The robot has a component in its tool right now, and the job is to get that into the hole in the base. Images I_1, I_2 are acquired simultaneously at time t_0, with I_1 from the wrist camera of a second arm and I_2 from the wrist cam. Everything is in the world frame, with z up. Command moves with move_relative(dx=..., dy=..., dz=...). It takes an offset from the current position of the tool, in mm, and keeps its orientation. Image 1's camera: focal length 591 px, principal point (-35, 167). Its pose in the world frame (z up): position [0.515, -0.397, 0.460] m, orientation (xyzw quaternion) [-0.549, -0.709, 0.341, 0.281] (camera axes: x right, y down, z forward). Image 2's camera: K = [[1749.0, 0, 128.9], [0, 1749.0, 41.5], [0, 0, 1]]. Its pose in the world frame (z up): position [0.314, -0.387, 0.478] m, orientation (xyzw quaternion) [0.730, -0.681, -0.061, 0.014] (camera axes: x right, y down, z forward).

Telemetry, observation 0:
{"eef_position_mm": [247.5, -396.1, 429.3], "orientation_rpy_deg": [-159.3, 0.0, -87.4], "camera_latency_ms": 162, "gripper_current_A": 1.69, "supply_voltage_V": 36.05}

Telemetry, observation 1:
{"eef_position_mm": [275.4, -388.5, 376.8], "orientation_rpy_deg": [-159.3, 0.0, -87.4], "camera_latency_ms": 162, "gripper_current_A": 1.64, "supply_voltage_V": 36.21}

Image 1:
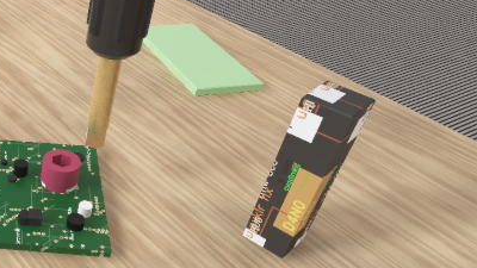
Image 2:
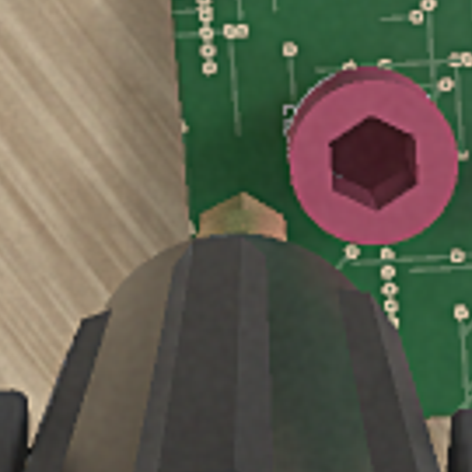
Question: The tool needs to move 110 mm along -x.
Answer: move_relative(dx=-110.0, dy=0.0, dz=0.0)
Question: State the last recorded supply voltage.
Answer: 36.21 V
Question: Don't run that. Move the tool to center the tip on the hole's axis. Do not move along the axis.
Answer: move_relative(dx=7.6, dy=-13.6, dz=0.0)
